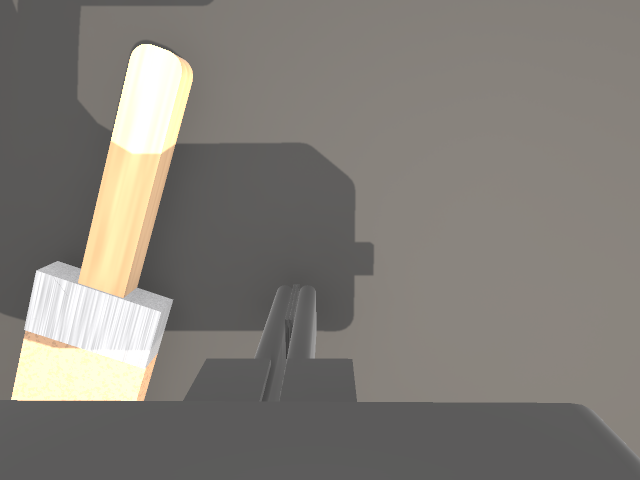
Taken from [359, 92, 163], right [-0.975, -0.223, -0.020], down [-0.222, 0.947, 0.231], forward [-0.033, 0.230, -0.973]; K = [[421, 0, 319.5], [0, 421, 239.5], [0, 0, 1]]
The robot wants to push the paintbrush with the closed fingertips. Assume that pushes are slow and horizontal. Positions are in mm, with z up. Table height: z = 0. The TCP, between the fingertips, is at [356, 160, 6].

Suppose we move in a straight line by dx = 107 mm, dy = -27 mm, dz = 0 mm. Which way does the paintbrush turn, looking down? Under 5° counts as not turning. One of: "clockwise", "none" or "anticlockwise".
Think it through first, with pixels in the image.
The push goes from [297, 311] to [35, 185].
In the image, it goes mostly left.
The center of mass is at [105, 297].
The push's line passes above the center of mass.
Pushing left, above the center of mass, turns it counterclockwise.
Answer: anticlockwise

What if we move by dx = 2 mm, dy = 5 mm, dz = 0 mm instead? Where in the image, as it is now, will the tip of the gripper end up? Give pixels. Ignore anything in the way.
[289, 322]

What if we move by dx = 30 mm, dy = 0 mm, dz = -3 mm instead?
[225, 293]
